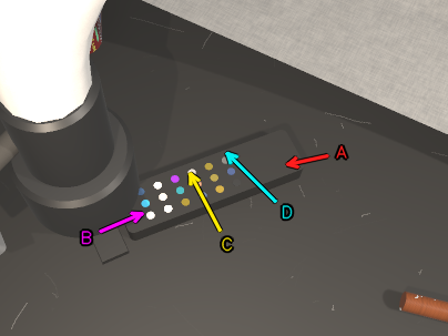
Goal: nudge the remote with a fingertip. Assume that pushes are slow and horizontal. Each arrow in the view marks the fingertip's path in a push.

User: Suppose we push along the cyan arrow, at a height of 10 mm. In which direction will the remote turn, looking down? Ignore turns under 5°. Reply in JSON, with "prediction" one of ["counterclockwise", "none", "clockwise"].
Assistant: {"prediction": "counterclockwise"}
